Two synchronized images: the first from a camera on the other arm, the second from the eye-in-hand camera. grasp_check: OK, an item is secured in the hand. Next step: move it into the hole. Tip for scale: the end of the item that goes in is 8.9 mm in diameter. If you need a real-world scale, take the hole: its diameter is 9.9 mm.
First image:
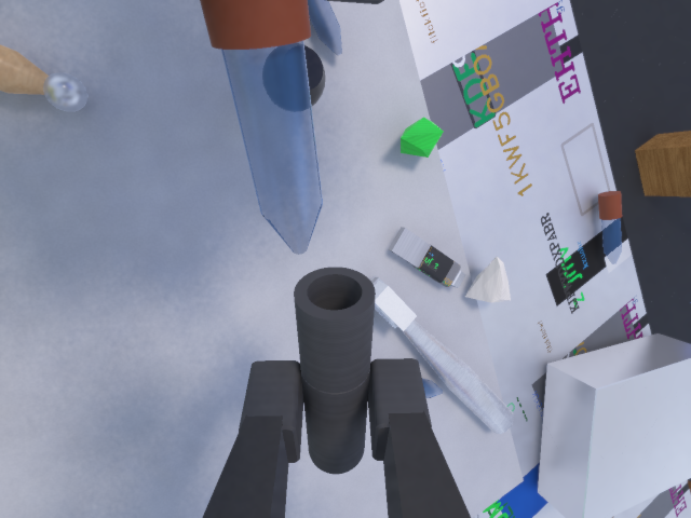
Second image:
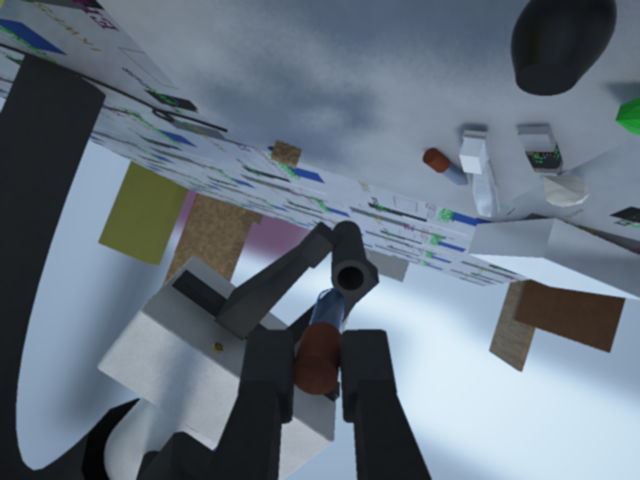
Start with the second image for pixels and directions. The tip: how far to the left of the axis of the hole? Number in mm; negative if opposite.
6
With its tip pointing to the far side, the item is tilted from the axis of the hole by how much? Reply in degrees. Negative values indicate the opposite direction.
1
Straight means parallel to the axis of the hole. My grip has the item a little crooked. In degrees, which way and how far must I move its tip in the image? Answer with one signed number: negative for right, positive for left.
5°
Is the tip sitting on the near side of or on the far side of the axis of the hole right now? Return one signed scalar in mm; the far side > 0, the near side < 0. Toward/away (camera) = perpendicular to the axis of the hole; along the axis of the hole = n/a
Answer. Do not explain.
-1
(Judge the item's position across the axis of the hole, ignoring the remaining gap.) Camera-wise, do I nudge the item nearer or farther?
farther
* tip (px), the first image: x=299, y=250
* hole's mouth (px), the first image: x=334, y=291
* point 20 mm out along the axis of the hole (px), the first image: x=333, y=188
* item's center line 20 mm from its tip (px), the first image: x=276, y=119
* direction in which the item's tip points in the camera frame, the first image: [0.06, 0.78, 0.62]
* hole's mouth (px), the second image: x=350, y=278
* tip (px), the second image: x=333, y=290
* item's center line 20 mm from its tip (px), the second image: x=326, y=322
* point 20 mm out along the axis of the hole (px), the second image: x=353, y=306
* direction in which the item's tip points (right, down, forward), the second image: [0.13, -0.32, 0.94]
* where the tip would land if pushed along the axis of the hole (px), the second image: x=333, y=276
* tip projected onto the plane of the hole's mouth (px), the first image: x=303, y=304
